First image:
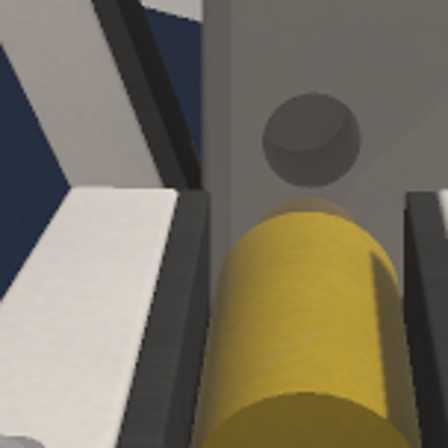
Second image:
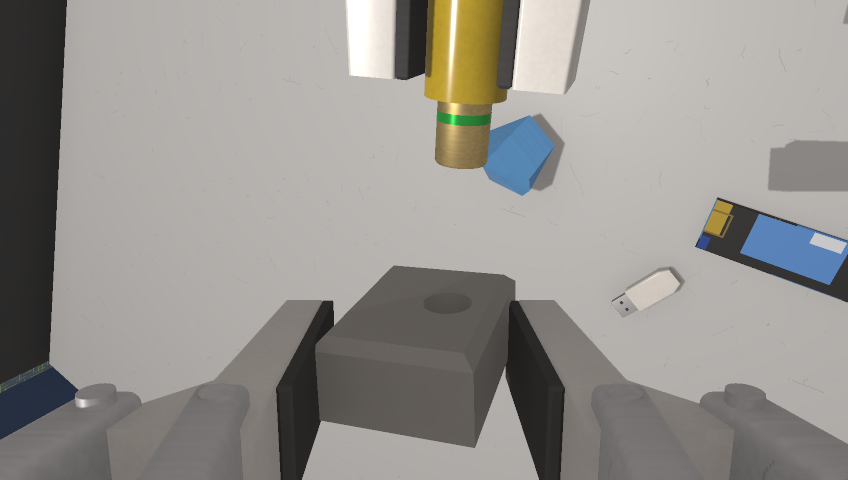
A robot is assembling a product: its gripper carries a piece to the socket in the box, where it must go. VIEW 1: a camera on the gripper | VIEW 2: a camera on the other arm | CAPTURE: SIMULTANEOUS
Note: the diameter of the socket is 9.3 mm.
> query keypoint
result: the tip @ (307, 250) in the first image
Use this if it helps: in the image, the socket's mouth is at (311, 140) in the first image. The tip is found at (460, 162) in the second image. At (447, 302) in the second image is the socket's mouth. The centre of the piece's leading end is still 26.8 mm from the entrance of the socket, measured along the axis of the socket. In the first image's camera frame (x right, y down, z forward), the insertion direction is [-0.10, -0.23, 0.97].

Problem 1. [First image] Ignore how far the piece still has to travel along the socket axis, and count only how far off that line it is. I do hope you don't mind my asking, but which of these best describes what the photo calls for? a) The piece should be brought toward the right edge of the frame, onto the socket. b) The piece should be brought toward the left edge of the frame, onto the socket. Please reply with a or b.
a
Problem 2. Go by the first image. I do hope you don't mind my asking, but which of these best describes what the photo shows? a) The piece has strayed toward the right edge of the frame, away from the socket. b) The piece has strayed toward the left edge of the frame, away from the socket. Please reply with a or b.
b
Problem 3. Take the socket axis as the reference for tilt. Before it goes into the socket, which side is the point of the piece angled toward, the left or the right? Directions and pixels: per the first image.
It's angled toward the right.
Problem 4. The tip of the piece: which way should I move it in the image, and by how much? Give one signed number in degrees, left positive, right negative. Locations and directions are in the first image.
5°
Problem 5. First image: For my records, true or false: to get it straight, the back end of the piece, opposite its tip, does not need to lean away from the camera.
False
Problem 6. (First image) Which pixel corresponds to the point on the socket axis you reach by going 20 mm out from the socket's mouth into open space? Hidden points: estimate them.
(336, 214)
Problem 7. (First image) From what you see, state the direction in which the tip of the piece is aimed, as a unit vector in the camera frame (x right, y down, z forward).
[0.00, -0.20, 0.98]
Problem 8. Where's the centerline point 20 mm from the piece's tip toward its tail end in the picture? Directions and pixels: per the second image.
(469, 39)
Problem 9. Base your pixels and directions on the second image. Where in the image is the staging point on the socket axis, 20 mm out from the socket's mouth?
(444, 199)
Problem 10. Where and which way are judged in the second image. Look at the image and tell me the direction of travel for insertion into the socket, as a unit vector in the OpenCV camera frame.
[0.05, 0.95, 0.32]
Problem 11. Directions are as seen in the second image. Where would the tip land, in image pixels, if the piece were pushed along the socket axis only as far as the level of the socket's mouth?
(464, 303)
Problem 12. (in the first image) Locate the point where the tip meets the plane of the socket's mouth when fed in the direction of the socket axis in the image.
(278, 145)
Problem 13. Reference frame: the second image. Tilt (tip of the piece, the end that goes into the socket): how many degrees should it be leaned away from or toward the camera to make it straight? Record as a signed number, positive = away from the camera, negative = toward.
-4°
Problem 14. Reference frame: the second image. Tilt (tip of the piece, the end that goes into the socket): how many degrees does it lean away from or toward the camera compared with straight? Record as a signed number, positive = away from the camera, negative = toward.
4°
